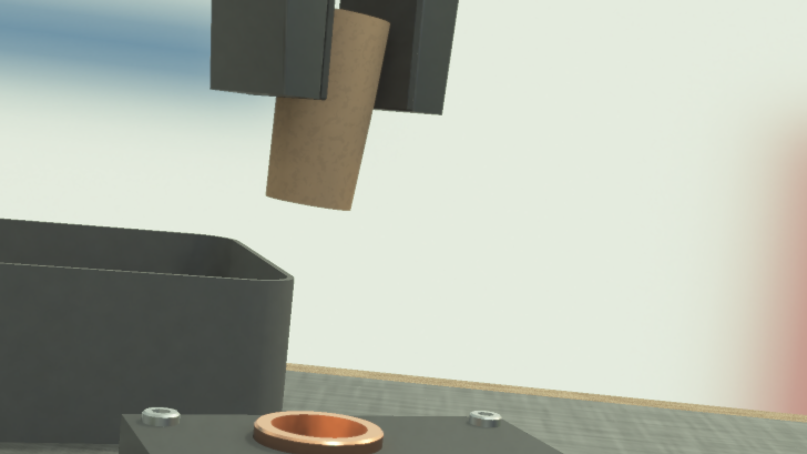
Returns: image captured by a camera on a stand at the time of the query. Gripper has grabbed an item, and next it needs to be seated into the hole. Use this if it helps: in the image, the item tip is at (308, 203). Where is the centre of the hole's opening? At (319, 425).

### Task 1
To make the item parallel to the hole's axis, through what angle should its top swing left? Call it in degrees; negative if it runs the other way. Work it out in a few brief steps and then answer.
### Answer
Tip at (308, 203)
30 mm back along its center line: (338, 19)
If it were straight, that would be at (325, 17)
The difference has a component of 12.8 px right
At about 6.29 px/mm, that's 12.8 / 6.29 = 2.0 mm
Its top leans asin(2.0 / 30) = 4° that way, so its tip points left
Answer: 4
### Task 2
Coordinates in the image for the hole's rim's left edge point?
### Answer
(270, 421)
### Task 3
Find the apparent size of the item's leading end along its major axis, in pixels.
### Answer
86 px
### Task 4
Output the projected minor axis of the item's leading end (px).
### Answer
5 px
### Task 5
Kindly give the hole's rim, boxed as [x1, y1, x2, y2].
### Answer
[271, 414, 367, 438]
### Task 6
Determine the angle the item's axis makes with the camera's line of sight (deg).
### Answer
87°
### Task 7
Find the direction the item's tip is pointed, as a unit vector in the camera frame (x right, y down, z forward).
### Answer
[-0.18, 0.98, 0.11]
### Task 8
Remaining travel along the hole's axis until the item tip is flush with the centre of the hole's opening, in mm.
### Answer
37.1 mm
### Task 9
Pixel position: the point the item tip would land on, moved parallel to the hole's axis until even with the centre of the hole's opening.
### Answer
(287, 423)
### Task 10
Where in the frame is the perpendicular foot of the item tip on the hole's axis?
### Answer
(341, 206)
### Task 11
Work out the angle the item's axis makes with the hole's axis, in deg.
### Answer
4°
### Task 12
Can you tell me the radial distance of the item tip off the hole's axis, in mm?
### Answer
5.4 mm
